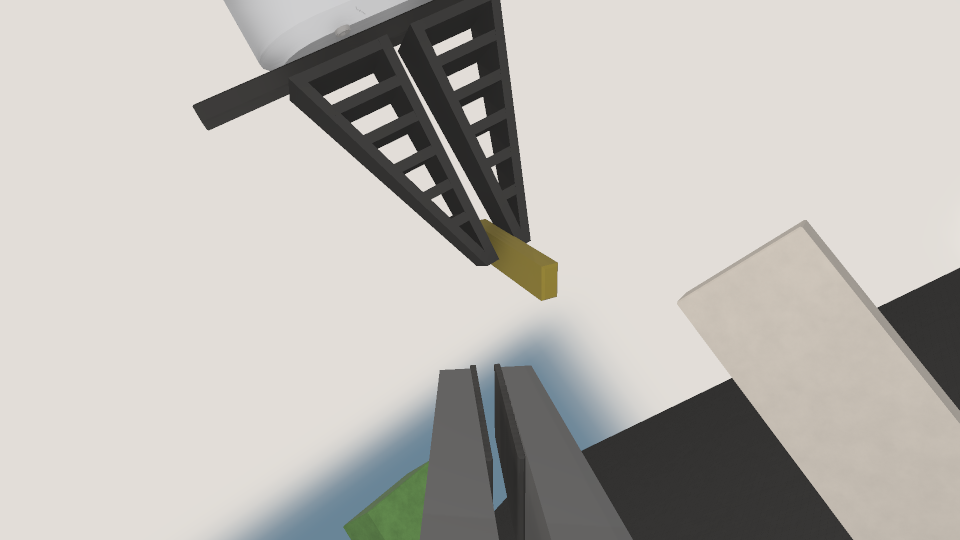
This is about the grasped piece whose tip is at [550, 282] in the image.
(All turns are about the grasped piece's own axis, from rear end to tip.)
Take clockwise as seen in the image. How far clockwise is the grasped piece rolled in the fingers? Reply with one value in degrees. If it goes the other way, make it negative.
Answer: 18
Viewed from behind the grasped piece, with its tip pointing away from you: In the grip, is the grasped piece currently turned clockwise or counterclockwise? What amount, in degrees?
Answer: counterclockwise, 18 degrees
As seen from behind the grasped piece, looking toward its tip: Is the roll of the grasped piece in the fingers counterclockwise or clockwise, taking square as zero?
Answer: counterclockwise
